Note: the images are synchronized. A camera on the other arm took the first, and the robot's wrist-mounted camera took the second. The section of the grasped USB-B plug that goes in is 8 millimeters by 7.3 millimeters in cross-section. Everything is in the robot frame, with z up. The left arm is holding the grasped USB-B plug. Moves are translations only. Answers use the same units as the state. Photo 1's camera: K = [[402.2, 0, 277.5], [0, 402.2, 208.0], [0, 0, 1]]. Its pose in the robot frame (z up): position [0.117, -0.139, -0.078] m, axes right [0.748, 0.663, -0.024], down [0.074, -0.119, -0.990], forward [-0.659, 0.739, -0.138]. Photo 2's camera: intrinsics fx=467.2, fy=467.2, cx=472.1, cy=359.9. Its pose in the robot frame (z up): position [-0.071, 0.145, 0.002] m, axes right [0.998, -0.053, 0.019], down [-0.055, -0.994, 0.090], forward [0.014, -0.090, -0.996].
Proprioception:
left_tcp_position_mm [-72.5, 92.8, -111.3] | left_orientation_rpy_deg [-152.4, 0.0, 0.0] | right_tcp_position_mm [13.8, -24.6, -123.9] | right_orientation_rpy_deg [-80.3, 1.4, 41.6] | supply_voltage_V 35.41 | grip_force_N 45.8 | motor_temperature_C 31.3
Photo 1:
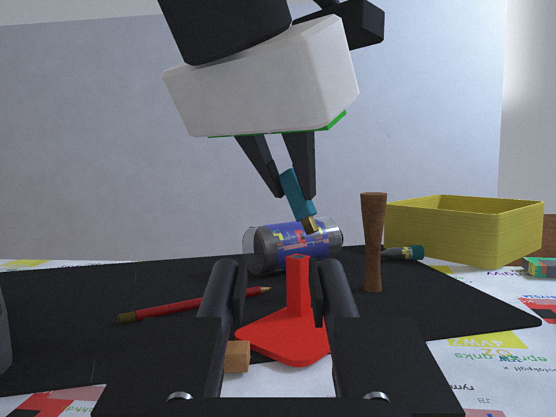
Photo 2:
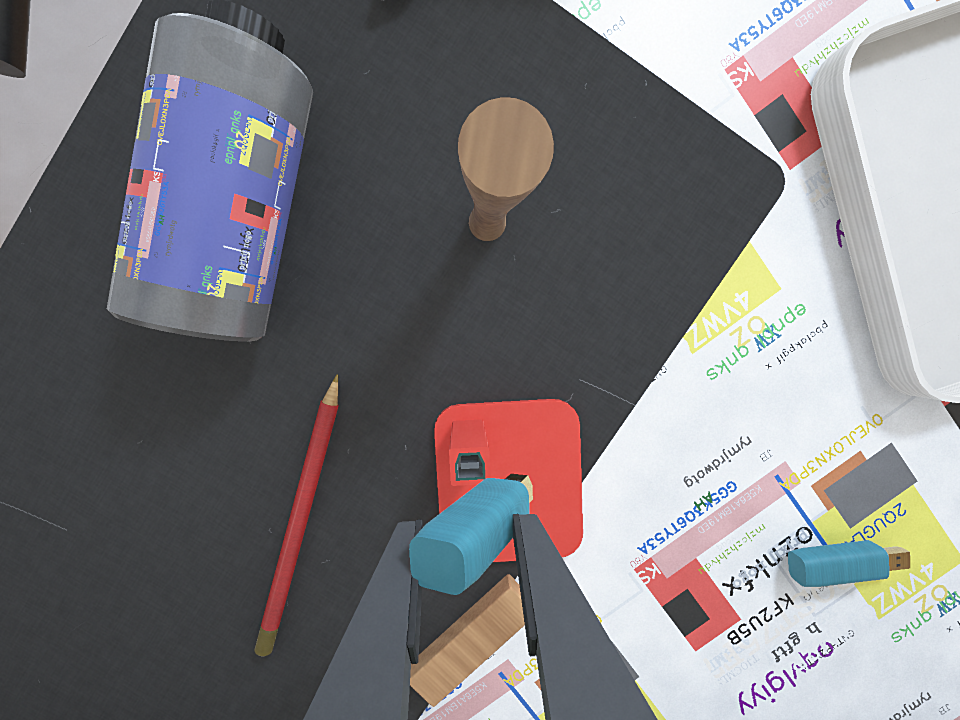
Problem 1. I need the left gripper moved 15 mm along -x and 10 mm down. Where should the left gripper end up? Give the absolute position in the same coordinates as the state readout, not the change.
[-87.5, 92.8, -121.3]
